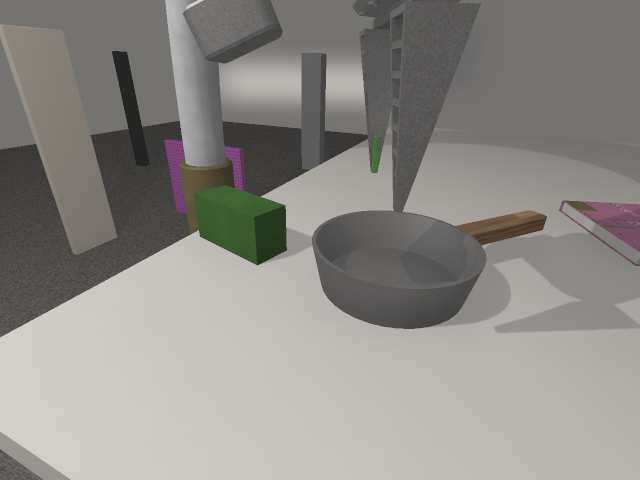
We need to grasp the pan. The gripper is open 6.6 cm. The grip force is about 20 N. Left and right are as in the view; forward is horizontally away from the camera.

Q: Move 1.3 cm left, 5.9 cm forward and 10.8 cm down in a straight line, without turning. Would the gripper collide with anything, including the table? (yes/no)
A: yes
